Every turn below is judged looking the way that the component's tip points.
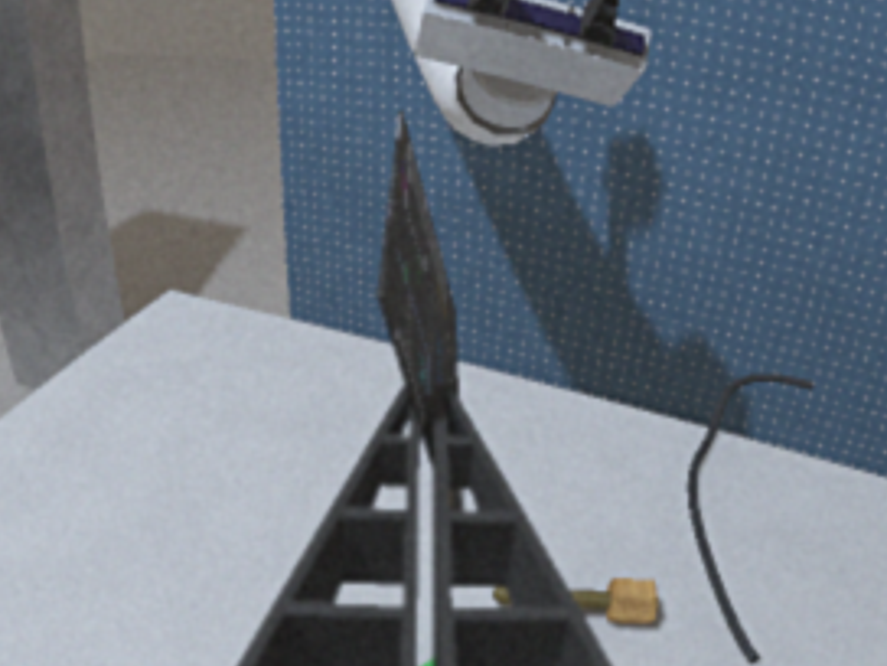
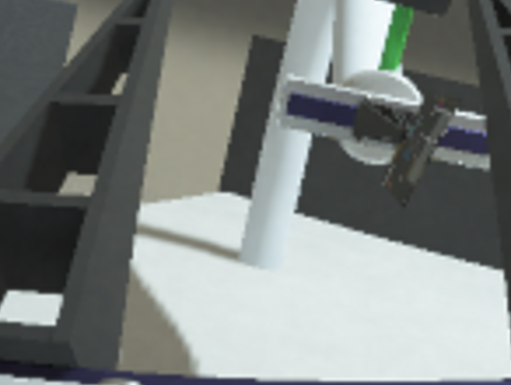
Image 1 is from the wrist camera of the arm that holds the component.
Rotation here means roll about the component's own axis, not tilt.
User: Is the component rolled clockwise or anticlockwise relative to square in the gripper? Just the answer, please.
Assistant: anticlockwise
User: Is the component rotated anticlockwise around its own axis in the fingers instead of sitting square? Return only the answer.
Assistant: yes
